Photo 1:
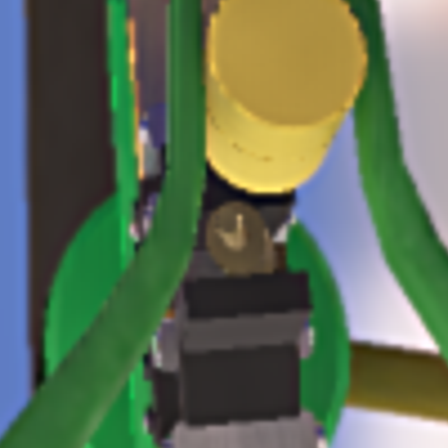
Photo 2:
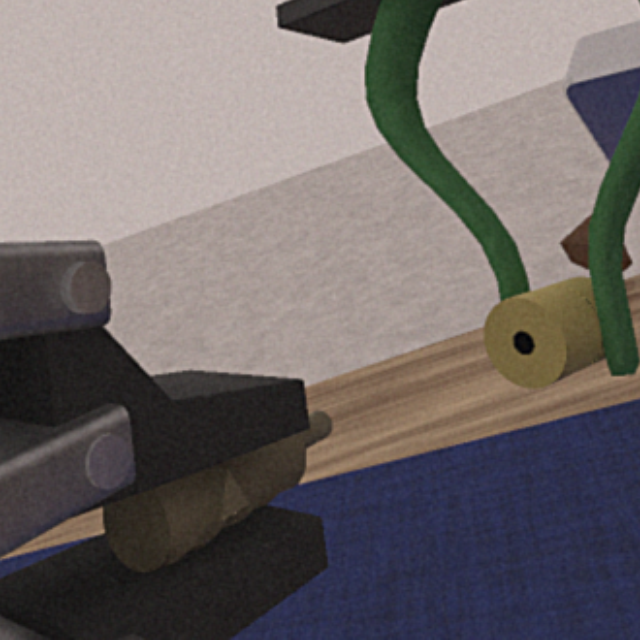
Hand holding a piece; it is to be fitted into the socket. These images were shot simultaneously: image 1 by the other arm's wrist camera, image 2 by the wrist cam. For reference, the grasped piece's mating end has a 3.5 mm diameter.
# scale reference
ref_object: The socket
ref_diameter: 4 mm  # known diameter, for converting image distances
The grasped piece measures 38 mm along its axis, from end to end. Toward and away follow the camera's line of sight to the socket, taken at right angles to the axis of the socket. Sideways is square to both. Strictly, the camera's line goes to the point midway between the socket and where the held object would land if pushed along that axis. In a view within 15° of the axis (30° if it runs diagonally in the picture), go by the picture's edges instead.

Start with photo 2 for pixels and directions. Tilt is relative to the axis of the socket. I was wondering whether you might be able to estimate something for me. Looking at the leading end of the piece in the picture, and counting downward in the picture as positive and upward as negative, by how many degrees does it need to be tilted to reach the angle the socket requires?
+4°
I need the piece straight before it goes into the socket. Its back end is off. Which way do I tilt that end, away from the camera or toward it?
Away from the camera.
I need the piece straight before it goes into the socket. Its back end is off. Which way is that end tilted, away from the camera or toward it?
Toward the camera.
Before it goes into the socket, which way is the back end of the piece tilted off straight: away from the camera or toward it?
The back end is tilted 10° toward the camera.
